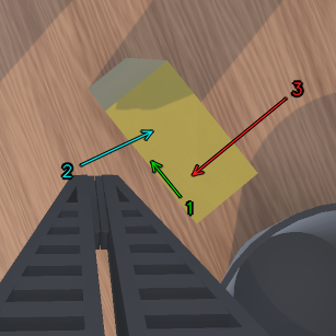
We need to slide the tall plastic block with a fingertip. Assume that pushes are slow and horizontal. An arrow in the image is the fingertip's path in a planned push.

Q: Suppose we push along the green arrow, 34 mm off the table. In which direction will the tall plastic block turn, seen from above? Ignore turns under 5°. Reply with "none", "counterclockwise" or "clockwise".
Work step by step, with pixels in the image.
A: The push goes from (180, 196) to (152, 162).
In the image, it goes mostly up.
The center of mass is at (152, 120). Projected to the push's height, it's at (145, 115).
The push's line passes left of the center of mass.
Pushing up, left of the center of mass, turns it clockwise.
Answer: clockwise
